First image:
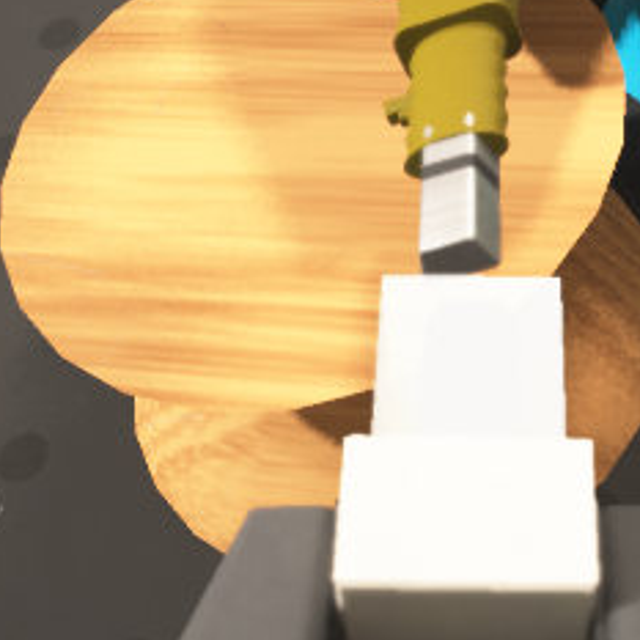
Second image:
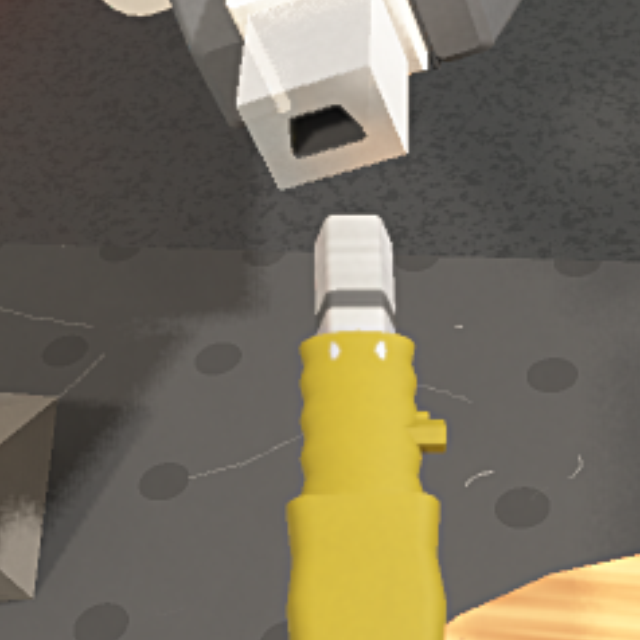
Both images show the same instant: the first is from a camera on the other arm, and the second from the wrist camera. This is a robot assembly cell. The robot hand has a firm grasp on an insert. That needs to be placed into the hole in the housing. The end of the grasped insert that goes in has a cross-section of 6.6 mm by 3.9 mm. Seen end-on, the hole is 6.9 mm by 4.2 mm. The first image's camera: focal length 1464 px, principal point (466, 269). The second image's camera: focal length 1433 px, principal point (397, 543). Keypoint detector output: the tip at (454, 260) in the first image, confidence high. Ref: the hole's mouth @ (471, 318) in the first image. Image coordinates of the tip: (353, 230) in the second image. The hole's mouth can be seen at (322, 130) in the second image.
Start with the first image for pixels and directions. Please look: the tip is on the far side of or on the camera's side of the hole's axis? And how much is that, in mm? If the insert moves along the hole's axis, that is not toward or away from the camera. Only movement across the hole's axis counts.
far side, 4 mm
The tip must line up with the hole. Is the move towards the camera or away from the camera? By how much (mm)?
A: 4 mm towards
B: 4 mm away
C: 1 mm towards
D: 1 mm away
A
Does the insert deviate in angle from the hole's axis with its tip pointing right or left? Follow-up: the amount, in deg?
right, 1°
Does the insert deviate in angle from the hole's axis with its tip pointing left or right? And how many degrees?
right, 1°
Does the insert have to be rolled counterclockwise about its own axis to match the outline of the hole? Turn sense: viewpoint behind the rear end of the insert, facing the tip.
yes
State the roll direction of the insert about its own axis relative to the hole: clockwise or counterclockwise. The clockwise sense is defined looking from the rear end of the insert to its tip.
clockwise
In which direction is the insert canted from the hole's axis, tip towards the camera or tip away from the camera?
towards
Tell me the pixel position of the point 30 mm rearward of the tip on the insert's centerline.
(458, 37)
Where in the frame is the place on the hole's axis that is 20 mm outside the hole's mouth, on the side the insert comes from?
(474, 117)
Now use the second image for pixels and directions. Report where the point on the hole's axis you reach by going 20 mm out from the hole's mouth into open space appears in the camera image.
(311, 286)
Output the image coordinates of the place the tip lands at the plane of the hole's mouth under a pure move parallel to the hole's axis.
(356, 165)
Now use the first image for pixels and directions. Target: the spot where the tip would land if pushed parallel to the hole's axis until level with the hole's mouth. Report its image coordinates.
(451, 354)
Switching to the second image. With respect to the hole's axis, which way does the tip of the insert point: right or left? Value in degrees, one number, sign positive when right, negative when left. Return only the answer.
-4
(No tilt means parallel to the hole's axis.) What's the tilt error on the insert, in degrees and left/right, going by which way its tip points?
4° left
